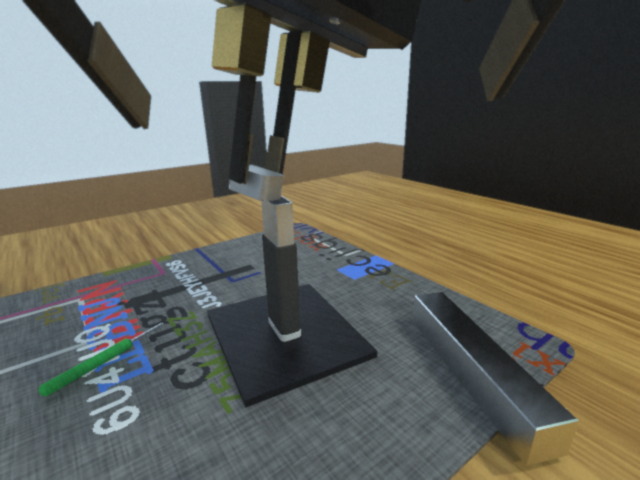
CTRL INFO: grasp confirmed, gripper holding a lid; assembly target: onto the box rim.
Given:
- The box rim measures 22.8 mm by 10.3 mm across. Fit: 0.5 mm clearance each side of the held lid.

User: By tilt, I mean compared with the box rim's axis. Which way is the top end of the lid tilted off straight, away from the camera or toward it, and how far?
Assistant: Away from the camera, 2 degrees
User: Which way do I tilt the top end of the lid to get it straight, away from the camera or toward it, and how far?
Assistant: Toward the camera, 2 degrees
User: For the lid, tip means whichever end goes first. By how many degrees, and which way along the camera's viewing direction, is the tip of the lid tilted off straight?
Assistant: 2° toward the camera
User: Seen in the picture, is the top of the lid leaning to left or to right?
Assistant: right
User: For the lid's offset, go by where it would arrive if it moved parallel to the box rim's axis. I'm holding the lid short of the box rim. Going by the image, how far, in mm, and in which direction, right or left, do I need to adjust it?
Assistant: 11.2 mm, right
